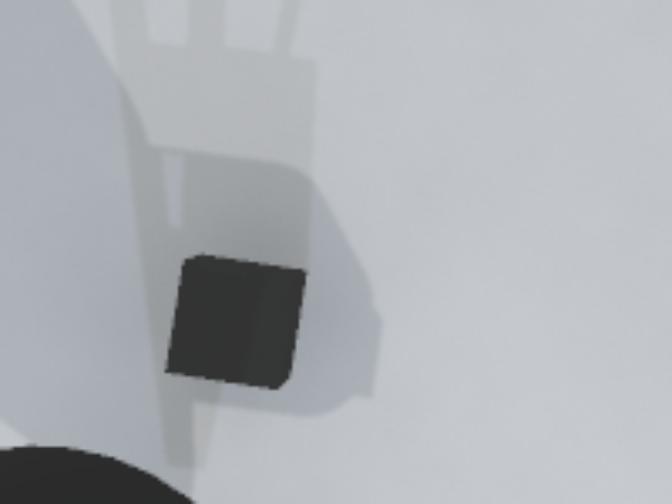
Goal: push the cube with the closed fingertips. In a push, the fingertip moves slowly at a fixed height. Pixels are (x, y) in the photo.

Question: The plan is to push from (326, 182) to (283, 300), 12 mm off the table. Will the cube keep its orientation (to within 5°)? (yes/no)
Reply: no
